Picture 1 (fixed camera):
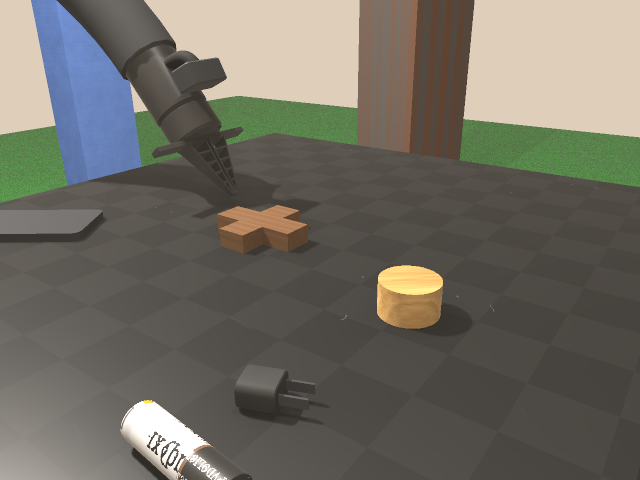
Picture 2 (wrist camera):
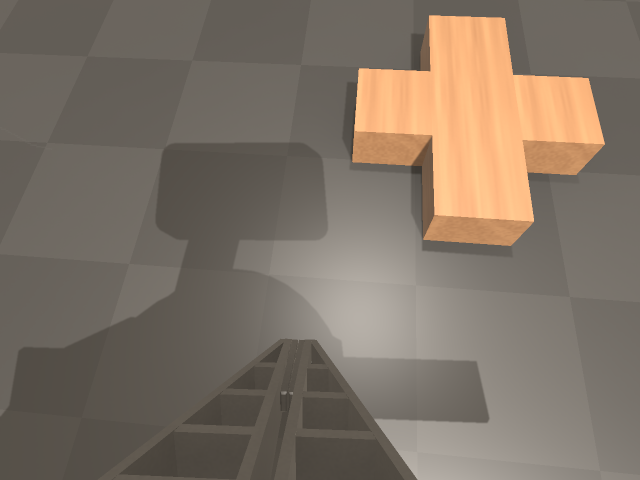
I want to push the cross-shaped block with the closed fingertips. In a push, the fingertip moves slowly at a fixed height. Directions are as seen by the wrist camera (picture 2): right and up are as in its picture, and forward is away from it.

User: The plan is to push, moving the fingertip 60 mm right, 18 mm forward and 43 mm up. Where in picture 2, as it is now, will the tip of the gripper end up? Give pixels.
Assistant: (495, 193)

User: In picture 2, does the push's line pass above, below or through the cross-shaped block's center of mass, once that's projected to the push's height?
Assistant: Below it

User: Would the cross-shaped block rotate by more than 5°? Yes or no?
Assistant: Yes

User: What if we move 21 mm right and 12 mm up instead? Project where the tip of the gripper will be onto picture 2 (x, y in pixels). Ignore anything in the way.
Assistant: (376, 302)

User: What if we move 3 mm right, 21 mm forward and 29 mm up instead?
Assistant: (311, 240)
